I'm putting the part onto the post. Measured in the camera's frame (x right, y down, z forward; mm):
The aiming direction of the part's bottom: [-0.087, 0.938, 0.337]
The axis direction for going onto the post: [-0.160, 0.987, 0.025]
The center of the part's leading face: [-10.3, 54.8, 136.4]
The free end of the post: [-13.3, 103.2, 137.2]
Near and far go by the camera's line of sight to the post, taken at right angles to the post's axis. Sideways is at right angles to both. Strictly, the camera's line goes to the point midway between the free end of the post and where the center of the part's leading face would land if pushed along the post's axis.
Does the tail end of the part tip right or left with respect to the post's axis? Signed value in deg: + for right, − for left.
-3.6
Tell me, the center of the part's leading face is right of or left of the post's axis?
left
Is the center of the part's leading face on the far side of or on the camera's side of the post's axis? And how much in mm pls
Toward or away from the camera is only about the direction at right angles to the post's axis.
0.3 mm to the far side
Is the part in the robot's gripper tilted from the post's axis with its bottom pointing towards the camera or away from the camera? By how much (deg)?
18.3° away
